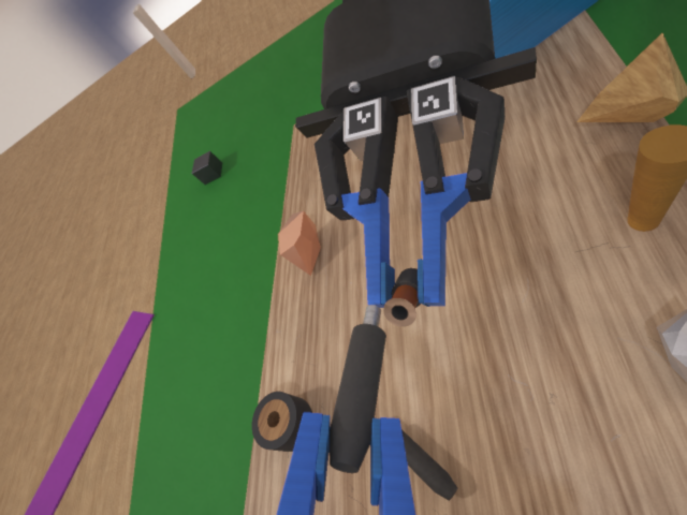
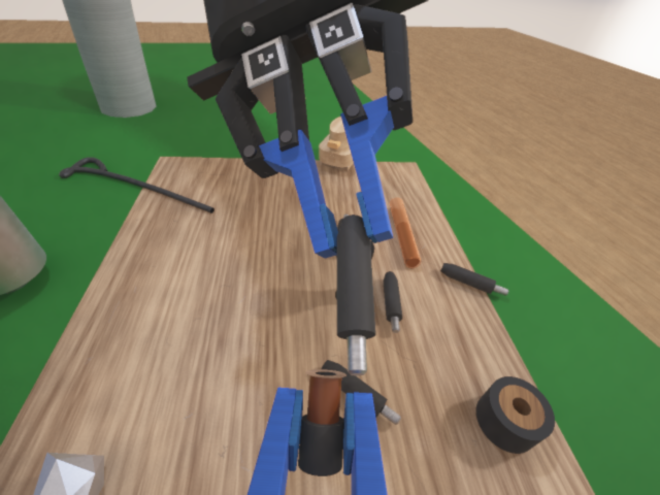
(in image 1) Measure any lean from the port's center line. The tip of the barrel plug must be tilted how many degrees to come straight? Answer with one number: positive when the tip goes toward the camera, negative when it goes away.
-15°

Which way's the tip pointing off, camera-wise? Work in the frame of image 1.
Toward the camera.

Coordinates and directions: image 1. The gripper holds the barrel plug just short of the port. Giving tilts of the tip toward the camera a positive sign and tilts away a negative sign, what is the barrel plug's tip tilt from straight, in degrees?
+15°

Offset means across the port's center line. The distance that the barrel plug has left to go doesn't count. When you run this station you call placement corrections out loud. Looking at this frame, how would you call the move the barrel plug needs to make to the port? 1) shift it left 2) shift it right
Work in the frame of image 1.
2

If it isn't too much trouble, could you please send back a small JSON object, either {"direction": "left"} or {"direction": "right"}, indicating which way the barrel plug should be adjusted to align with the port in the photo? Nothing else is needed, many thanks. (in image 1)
{"direction": "right"}

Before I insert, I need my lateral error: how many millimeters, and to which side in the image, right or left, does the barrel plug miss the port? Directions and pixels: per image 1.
8.7 mm, left

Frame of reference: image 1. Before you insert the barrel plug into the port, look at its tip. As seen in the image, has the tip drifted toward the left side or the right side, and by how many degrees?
The left side, 13 degrees
